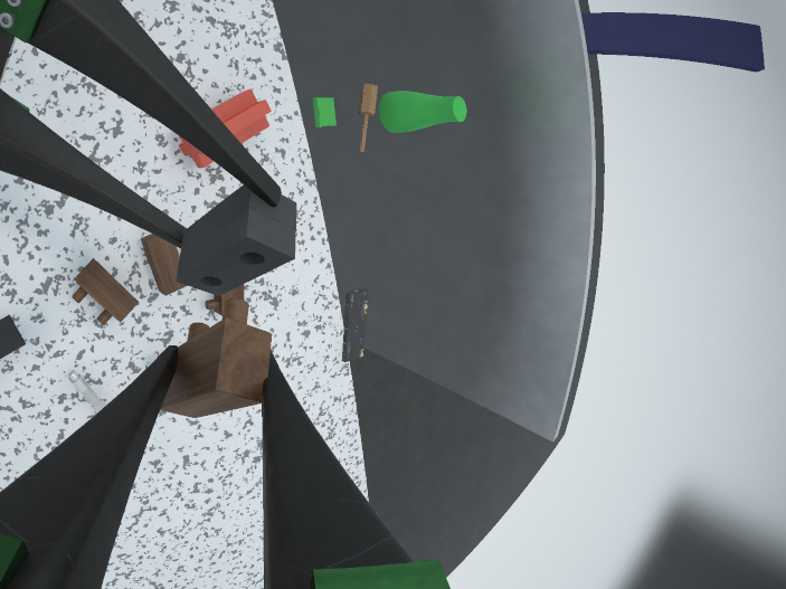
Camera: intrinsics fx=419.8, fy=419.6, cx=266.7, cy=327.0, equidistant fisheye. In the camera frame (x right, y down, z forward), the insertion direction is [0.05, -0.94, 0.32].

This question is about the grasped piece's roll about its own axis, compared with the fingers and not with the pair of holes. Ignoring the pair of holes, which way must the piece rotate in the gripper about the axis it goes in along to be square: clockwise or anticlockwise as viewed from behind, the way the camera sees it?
anticlockwise

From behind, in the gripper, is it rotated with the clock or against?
with

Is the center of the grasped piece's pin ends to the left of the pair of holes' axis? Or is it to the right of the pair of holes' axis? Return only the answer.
Left

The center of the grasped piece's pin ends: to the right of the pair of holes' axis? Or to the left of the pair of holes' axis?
Left

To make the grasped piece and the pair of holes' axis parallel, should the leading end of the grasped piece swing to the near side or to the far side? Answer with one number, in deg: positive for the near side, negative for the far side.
4

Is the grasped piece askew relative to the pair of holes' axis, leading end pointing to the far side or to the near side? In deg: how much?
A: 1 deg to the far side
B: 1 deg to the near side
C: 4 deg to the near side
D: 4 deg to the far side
D

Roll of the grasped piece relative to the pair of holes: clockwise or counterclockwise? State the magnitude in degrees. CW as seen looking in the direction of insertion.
Counterclockwise, 5 deg

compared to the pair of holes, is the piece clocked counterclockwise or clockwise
counterclockwise

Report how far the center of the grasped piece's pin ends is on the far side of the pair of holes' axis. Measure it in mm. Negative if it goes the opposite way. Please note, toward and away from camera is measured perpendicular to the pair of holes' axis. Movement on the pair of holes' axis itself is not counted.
-5.7

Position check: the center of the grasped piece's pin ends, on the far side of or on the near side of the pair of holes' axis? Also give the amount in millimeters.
Near side, 5.7 mm

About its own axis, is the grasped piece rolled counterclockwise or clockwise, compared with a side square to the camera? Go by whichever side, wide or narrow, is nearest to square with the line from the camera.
Clockwise

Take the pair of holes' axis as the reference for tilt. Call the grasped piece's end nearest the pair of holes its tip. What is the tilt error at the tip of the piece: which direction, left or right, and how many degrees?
Right, 3°

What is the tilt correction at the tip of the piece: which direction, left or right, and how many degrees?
Left, 3°
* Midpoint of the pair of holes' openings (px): (230, 270)
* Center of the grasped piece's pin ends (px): (217, 315)
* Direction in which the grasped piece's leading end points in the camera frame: [0.10, -0.91, 0.39]
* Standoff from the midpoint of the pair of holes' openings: 19.9 mm
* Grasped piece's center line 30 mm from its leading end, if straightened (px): (209, 403)
